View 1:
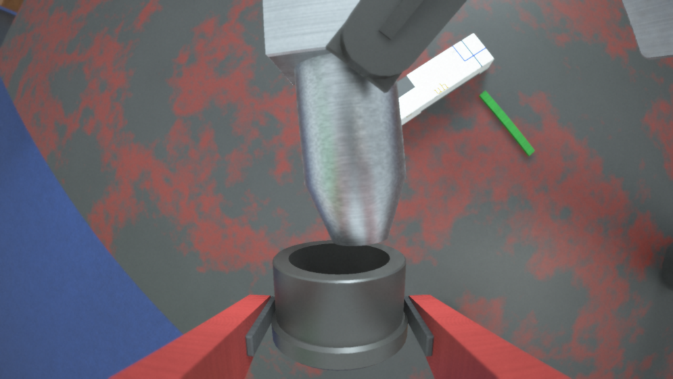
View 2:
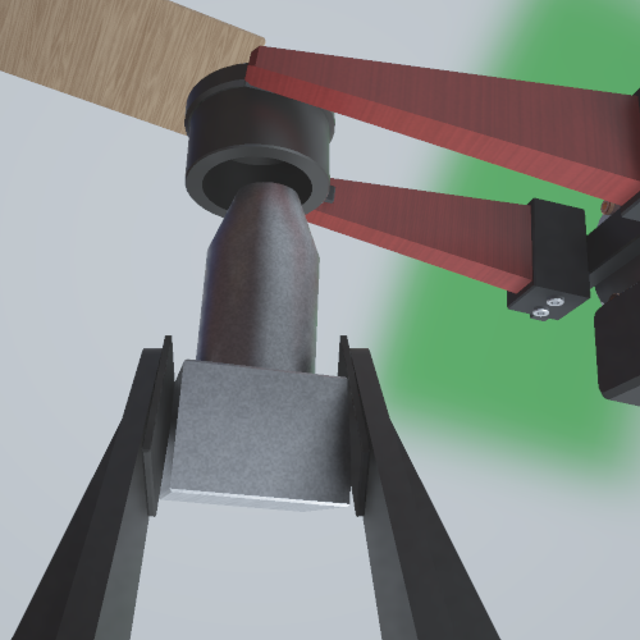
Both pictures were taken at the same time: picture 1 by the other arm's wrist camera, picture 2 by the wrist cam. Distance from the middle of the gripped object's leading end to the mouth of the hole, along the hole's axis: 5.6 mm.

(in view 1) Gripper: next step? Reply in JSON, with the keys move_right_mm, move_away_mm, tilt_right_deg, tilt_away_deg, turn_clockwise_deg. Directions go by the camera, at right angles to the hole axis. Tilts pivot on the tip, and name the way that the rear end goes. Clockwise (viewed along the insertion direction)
{"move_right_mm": -5.6, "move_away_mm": 1.7, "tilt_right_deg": 5, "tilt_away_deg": -1, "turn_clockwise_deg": 0}
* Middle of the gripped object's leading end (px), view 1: (360, 238)
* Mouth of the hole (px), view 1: (339, 256)
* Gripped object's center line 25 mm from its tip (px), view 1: (351, 142)
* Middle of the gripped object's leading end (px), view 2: (267, 196)
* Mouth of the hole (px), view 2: (257, 188)
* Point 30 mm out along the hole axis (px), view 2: (252, 299)
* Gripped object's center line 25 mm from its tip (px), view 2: (260, 296)
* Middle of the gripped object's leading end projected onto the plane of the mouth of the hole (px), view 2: (268, 177)
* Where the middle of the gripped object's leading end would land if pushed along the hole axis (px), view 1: (360, 258)
